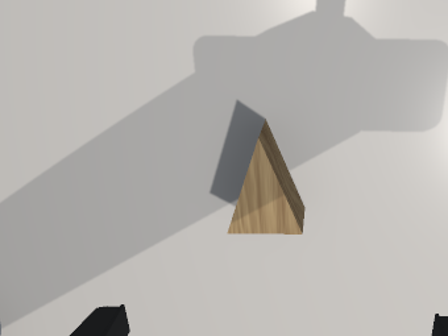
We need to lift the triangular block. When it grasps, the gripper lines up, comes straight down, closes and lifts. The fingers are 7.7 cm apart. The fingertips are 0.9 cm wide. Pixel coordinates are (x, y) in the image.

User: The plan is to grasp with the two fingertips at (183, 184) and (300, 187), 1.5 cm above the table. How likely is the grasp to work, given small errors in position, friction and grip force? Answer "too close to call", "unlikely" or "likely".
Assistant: likely
